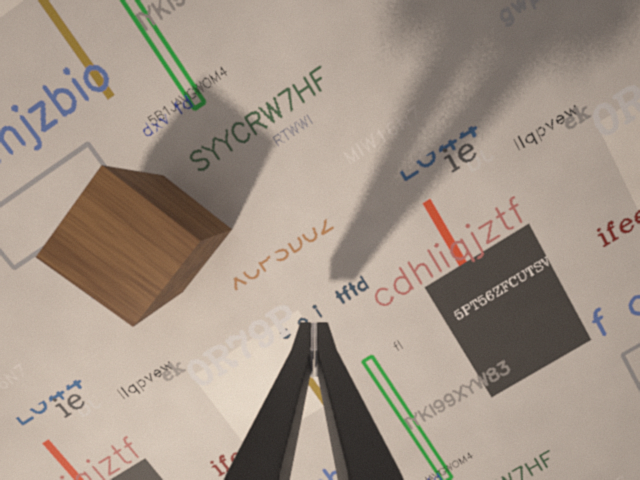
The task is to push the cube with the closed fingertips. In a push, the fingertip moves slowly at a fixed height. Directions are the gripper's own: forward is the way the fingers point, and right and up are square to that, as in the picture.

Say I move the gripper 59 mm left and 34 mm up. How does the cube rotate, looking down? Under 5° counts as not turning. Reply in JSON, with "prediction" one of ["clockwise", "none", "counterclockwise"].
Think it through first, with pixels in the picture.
The push goes from (314, 333) to (163, 252).
In the picture, it goes mostly left.
The center of mass is at (150, 241). Projected to the push's height, it's at (145, 242).
The push's line passes through the center of mass.
Pushing left, through the center of mass, slides it with almost no turn.
Answer: {"prediction": "none"}
